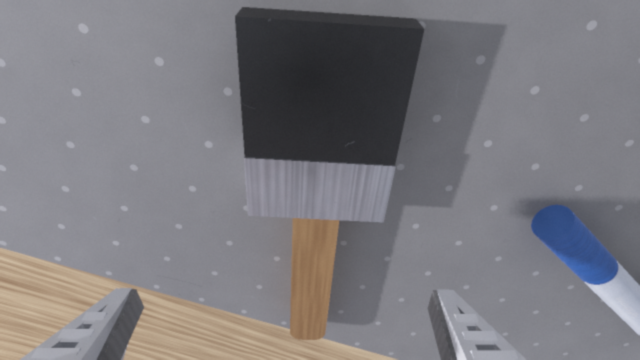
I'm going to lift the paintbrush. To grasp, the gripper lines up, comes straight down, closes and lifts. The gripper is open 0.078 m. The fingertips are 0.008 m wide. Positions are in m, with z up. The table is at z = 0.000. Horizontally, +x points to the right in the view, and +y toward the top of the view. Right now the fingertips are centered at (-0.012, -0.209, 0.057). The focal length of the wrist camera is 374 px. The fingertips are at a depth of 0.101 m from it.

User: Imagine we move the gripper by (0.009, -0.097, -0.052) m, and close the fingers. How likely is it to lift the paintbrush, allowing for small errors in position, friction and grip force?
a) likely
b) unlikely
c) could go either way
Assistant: c

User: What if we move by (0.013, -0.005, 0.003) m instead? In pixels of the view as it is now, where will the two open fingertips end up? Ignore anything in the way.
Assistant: (190, 320) and (478, 321)
